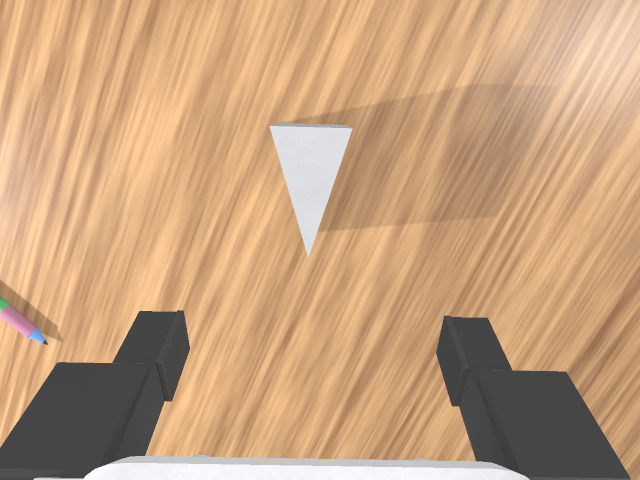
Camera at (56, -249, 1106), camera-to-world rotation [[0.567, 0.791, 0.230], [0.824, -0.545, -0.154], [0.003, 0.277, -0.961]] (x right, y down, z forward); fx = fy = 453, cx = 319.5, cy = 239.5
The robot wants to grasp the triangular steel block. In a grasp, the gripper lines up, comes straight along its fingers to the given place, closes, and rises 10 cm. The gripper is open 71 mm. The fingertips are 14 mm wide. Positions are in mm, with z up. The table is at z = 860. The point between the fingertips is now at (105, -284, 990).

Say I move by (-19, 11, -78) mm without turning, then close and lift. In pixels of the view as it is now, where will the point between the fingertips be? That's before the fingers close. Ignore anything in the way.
(312, 200)

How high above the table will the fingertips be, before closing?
52 mm

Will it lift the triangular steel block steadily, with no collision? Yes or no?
No
